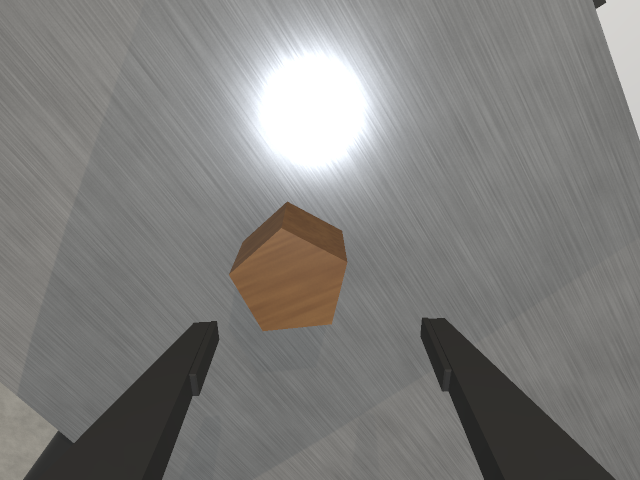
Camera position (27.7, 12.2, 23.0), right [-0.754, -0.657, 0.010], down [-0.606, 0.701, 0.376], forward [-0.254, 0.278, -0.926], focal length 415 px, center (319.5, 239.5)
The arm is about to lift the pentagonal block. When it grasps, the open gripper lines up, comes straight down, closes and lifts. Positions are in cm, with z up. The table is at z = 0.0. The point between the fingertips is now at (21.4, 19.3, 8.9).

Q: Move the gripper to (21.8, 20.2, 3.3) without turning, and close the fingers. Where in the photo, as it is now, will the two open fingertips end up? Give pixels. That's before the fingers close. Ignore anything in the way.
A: (224, 275) and (377, 273)

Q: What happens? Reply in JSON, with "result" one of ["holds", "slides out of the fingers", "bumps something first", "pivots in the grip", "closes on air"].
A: {"result": "holds"}
